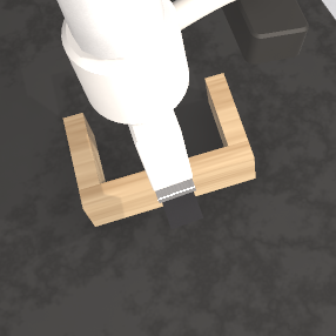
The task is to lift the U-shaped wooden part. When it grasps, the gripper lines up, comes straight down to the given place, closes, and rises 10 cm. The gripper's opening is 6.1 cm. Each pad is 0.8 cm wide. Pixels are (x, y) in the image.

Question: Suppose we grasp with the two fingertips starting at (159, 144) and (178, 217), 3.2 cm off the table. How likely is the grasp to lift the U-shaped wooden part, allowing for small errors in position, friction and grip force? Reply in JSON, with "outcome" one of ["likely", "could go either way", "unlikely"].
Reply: {"outcome": "could go either way"}
